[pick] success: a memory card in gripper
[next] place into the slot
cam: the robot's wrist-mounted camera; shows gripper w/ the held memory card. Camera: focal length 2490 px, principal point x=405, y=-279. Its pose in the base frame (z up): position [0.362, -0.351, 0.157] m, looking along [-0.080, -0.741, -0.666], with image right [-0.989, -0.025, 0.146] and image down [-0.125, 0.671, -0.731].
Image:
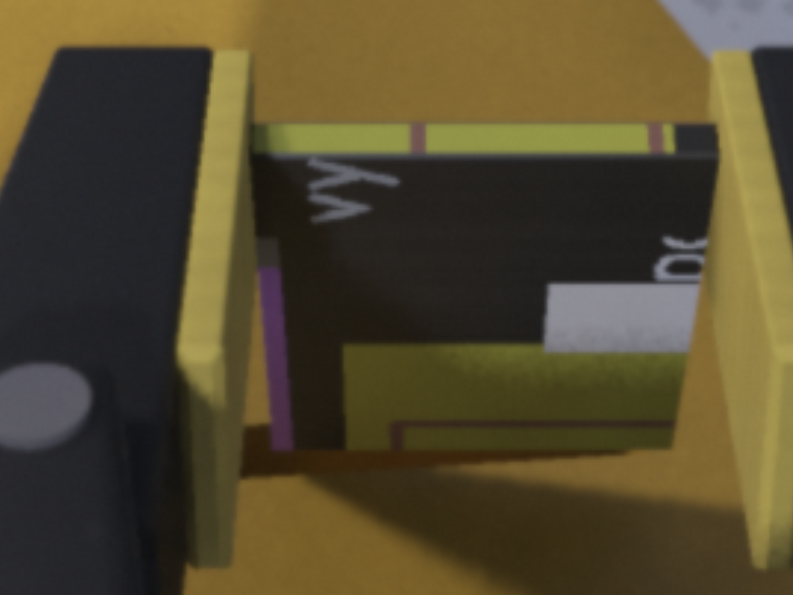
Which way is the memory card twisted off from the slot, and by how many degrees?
Clockwise, 9°
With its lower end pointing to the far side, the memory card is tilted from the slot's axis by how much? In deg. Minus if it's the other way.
7
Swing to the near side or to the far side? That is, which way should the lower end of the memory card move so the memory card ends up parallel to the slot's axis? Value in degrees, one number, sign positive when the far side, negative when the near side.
-7
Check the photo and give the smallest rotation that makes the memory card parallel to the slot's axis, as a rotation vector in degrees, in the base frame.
[5, -8, 0]
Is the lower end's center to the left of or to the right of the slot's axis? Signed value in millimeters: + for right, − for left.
1.7
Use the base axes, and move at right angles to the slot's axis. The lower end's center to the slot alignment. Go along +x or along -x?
+x
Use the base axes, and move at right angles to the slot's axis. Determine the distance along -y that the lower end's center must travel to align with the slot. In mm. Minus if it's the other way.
1.6
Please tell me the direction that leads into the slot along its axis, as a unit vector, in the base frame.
[0.00, 0.00, -1.00]
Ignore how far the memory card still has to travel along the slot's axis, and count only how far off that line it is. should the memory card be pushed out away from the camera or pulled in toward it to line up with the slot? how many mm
pushed out away from the camera, 1.2 mm
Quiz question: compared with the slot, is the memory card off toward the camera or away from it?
Toward it
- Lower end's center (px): x=472, y=435
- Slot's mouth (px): x=442, y=439
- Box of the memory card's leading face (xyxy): [272, 419, 671, 451]
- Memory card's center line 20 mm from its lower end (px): x=479, y=261
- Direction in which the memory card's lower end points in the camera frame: [0.00, 0.68, 0.73]
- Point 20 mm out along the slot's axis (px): x=497, y=248
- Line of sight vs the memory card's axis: 27 degrees
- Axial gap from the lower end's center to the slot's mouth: 3.4 mm
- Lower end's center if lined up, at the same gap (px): x=450, y=410
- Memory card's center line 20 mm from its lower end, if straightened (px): x=531, y=238
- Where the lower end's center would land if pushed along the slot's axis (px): x=463, y=464
